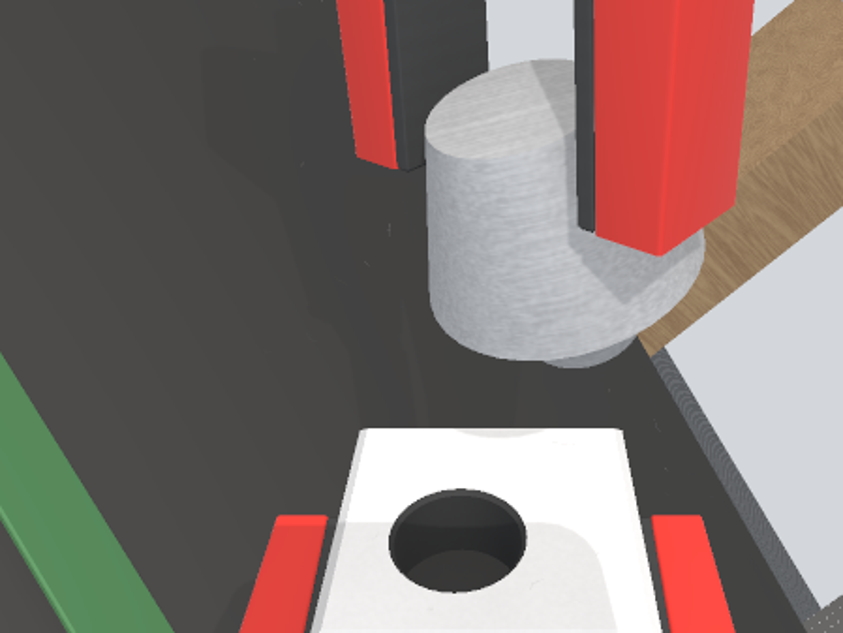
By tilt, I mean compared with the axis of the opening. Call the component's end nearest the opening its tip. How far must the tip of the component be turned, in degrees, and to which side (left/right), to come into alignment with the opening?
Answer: 15.0 degrees, left

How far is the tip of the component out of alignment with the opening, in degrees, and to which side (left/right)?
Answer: 15.0 degrees, right

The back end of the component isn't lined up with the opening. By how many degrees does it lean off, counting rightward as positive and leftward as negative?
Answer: -15.0°

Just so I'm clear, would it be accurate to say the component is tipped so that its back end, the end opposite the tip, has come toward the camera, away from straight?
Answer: Yes

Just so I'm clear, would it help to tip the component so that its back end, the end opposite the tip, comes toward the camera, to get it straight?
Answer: No

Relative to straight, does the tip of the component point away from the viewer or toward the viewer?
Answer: away

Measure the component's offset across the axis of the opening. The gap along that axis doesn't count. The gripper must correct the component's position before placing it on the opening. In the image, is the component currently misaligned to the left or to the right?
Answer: To the right

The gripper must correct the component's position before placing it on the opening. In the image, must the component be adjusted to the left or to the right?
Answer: To the left

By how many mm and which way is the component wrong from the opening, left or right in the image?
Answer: 16 mm right

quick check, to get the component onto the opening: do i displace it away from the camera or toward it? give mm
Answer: toward the camera, 1 mm

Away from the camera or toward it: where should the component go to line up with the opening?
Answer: Toward it
